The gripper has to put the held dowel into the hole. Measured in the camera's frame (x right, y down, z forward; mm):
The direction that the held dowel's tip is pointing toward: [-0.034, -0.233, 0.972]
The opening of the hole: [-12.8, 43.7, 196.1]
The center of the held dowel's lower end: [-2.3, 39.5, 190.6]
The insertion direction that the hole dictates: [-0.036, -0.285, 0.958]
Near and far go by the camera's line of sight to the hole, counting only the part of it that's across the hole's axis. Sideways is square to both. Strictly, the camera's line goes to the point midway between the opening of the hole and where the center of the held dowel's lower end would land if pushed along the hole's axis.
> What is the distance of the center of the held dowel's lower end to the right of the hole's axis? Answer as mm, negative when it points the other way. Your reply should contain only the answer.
10.3

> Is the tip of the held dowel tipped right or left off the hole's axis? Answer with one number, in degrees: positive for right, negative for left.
0

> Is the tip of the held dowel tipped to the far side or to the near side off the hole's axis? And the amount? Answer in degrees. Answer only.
Far side, 3°

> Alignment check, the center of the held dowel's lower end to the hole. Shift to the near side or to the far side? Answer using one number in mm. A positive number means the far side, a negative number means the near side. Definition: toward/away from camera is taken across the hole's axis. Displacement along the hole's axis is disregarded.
5.7
